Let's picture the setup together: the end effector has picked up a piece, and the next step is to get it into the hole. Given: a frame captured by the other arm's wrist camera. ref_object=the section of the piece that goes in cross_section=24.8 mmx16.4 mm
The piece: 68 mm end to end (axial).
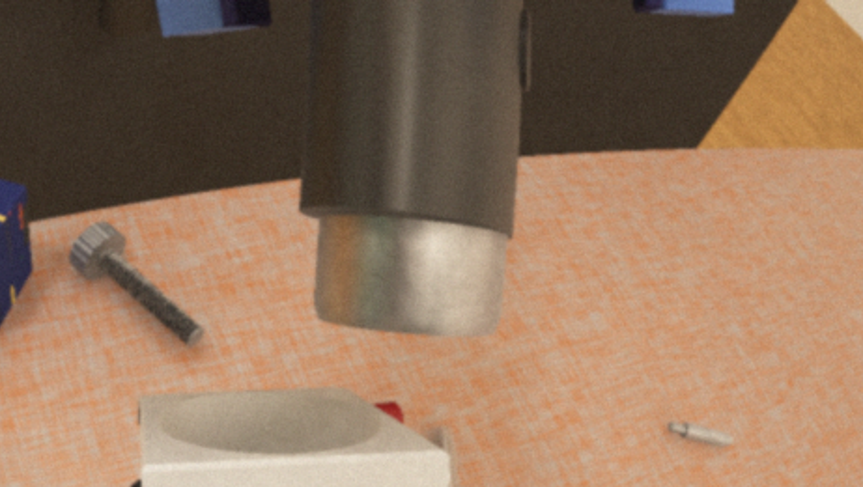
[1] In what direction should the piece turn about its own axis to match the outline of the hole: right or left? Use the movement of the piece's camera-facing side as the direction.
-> right
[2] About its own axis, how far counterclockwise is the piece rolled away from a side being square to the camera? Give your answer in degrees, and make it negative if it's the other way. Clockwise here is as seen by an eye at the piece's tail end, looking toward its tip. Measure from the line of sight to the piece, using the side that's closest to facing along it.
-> -9
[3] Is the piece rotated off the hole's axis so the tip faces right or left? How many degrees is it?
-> 5° left
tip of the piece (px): (408, 323)
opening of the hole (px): (267, 417)
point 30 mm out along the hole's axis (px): (260, 84)
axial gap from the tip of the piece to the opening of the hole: 8.5 mm
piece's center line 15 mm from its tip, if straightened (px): (406, 155)
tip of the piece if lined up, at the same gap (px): (265, 323)
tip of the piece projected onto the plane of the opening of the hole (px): (406, 416)
